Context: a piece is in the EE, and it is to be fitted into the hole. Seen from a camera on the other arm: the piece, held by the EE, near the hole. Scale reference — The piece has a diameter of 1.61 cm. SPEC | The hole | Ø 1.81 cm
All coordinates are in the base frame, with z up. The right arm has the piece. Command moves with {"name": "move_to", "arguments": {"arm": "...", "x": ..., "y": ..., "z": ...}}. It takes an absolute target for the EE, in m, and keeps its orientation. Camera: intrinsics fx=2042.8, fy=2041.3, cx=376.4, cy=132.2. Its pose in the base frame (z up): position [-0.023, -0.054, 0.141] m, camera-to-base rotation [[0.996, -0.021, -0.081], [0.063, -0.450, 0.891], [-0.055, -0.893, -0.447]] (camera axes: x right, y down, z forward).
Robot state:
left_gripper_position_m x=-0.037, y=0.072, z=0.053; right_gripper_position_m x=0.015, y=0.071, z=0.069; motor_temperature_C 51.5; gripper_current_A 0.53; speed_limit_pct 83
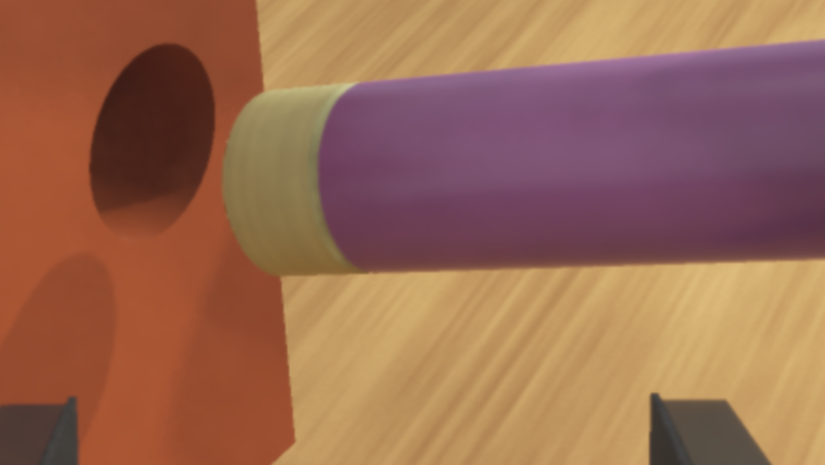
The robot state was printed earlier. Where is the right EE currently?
x=0.015, y=0.071, z=0.069

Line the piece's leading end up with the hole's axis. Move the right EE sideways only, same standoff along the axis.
{"name": "move_to", "arguments": {"arm": "right", "x": 0.015, "y": 0.071, "z": 0.070}}

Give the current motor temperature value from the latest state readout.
51.5 C
